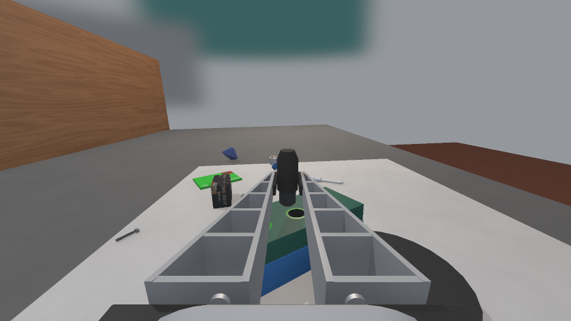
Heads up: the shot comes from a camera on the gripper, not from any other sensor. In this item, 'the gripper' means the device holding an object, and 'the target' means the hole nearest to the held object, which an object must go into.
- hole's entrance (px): [296, 213]
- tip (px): [287, 203]
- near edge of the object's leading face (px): [287, 206]
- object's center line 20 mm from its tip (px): [287, 181]
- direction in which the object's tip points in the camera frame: [0.00, 0.96, 0.27]
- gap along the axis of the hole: 8 mm
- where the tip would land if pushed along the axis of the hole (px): [287, 212]
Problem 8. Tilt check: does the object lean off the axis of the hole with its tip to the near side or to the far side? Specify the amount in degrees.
1° to the far side
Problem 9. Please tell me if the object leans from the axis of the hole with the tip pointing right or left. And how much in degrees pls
1° left
